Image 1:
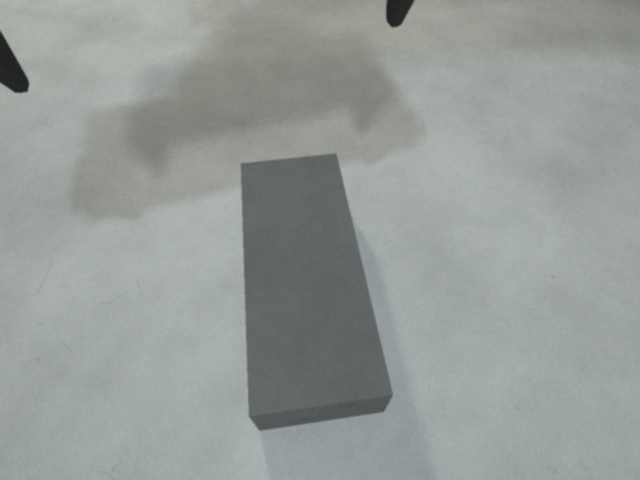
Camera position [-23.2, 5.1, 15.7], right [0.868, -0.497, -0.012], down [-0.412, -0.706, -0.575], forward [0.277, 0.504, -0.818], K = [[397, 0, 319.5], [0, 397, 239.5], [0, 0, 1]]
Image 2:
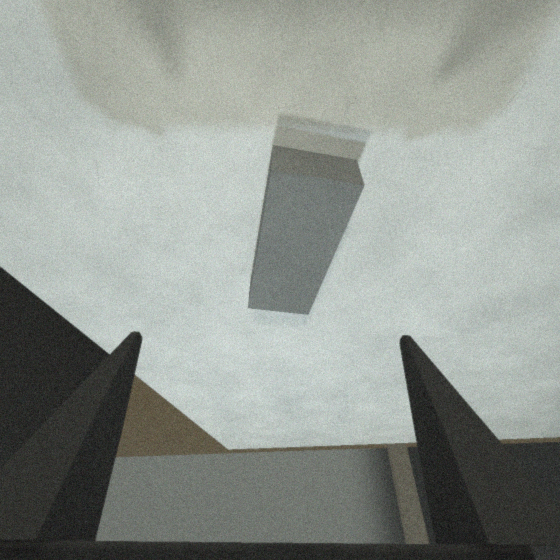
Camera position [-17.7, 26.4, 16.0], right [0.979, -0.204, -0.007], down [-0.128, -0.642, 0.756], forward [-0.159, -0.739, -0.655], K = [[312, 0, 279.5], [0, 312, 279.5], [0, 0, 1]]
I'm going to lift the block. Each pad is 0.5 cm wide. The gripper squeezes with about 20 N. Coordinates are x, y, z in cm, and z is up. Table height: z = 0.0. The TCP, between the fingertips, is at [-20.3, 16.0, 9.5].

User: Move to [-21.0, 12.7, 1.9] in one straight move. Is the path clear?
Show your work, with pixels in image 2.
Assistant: Path of the gripper's tip: [271, 335] to [275, 258]
Height above the table: 9.5 cm to 1.9 cm
Nothing is in the way.
Answer: Yes.

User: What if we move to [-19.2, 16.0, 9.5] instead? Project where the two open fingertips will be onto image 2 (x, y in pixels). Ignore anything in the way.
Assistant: [166, 331] and [429, 334]

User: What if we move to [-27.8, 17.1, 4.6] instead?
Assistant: [24, 253] and [226, 257]
